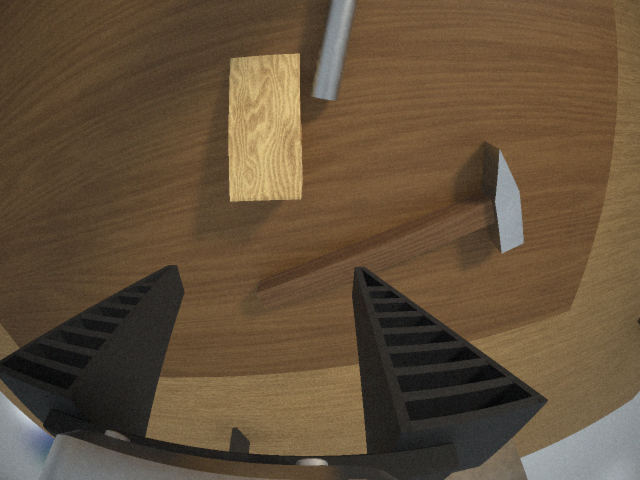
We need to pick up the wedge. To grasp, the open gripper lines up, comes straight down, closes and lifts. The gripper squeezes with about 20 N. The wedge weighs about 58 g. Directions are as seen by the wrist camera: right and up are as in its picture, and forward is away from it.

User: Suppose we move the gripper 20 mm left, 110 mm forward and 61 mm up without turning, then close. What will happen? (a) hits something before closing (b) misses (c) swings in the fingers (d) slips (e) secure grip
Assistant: e

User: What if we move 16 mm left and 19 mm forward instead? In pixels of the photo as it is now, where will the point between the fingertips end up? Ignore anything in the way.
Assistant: [233, 274]

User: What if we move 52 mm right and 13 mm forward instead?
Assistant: [400, 276]

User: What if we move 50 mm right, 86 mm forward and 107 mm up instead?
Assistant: [364, 103]

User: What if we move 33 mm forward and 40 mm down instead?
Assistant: [278, 353]

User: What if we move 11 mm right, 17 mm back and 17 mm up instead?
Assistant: [290, 231]

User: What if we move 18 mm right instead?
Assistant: [312, 281]

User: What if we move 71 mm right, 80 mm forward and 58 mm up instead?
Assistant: [400, 171]
